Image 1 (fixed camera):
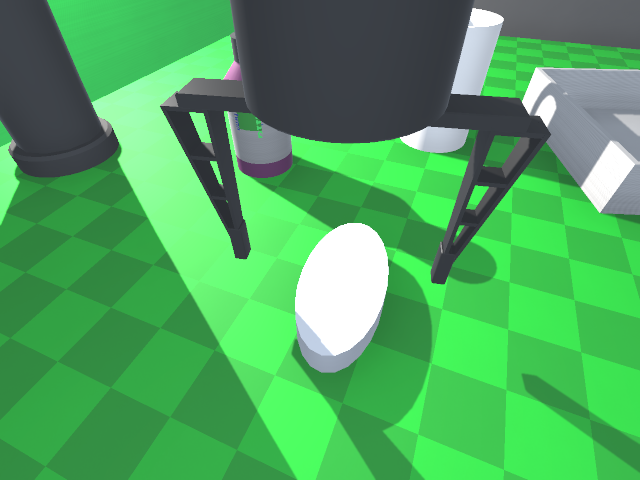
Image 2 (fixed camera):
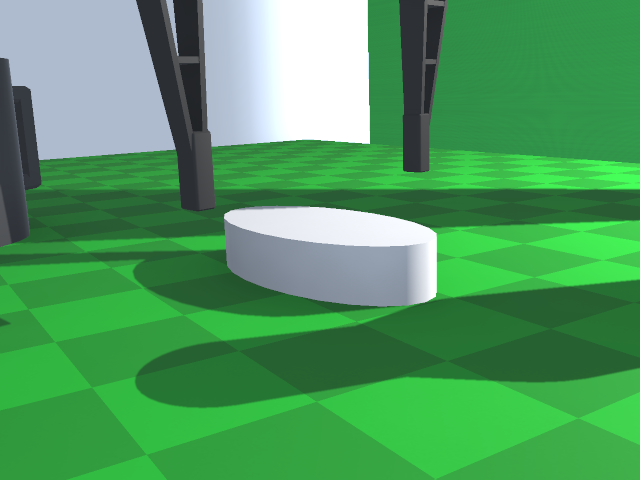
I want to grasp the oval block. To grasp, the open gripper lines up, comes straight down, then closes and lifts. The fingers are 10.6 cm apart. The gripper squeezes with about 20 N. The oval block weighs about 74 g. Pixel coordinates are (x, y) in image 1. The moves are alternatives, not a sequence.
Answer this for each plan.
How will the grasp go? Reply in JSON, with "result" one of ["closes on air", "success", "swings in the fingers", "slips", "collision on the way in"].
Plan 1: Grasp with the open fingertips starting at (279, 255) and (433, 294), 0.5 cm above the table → {"result": "success"}
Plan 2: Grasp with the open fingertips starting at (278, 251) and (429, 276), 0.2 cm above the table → {"result": "success"}
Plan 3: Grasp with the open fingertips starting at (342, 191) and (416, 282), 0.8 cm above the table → {"result": "closes on air"}
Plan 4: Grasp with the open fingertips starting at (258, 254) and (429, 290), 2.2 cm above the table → {"result": "closes on air"}
